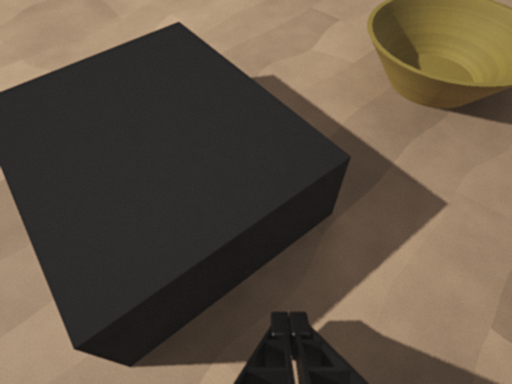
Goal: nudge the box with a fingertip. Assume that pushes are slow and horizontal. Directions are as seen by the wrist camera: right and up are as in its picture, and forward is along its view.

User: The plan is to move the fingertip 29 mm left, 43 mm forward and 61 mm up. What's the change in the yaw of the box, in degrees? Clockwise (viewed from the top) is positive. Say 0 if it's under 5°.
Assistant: -13

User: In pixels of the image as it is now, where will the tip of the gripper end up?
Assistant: (230, 184)

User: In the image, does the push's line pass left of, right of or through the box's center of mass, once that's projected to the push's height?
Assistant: Right of it

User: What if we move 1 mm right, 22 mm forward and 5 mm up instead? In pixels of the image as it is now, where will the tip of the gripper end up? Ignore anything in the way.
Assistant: (286, 295)

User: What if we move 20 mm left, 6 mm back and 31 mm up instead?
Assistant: (241, 255)
